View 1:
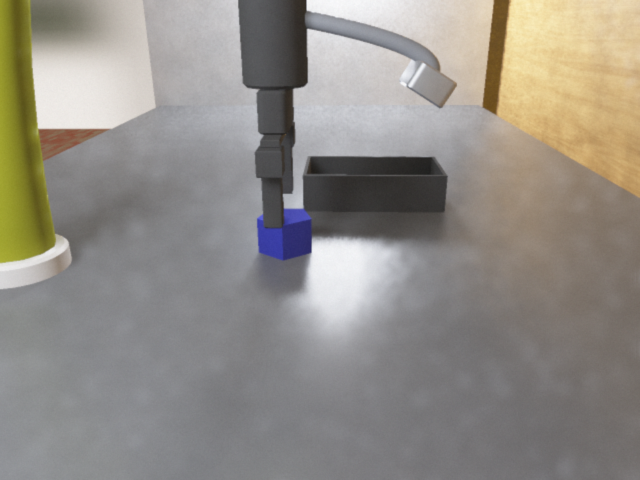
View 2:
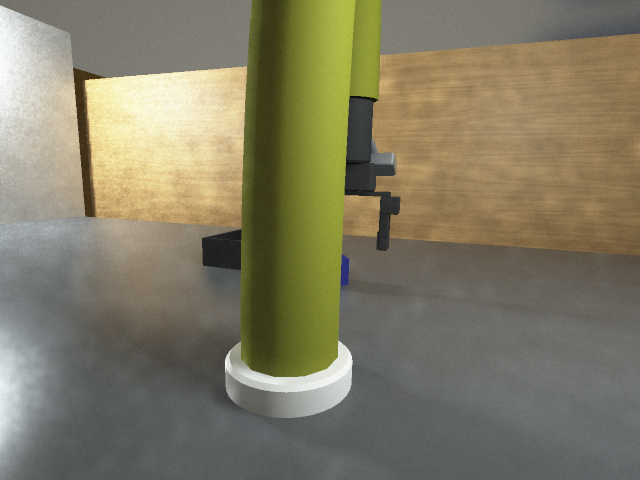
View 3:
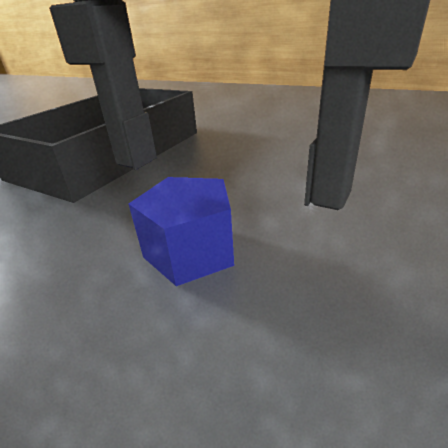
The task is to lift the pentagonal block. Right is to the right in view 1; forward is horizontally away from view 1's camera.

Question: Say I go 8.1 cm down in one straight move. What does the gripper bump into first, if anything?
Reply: The pentagonal block
